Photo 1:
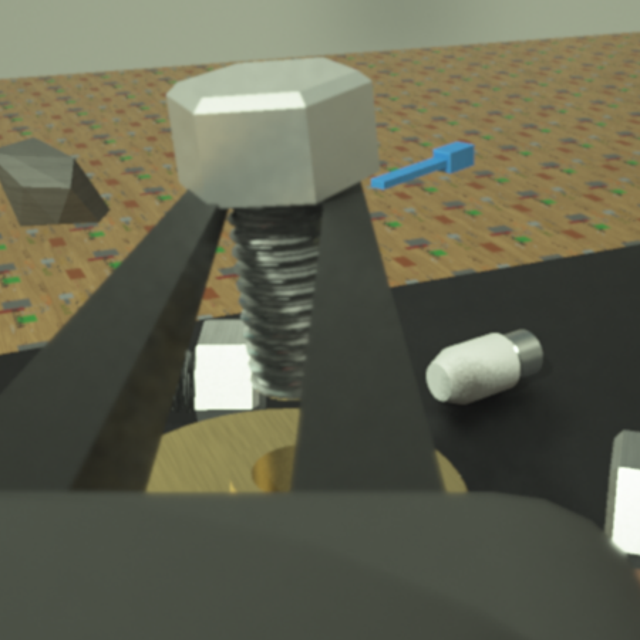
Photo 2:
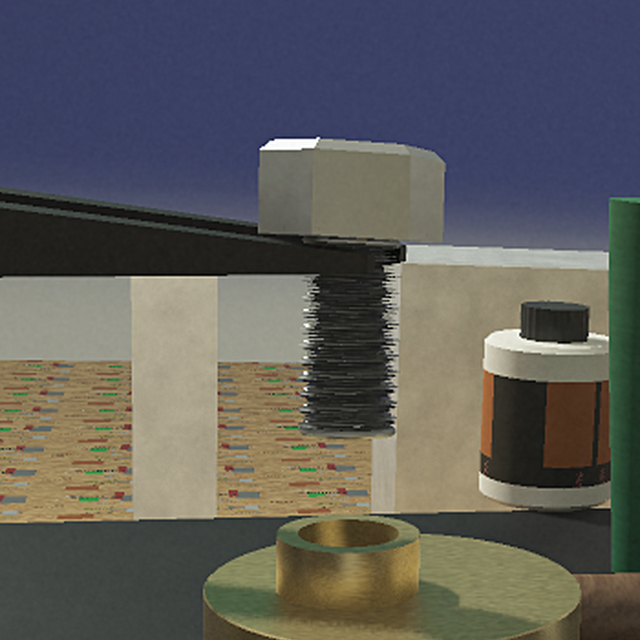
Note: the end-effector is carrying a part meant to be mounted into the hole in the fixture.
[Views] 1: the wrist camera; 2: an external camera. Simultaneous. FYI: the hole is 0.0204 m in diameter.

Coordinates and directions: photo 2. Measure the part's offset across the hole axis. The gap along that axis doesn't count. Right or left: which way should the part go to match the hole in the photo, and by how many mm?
Right, 0.7 mm
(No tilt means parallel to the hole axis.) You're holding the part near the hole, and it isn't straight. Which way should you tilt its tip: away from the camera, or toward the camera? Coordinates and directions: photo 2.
away
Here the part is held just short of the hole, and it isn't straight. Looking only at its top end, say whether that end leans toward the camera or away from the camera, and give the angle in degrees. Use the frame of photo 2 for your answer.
Away from the camera, 5.4°
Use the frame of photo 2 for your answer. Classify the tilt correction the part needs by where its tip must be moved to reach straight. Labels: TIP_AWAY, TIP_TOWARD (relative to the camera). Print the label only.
TIP_AWAY
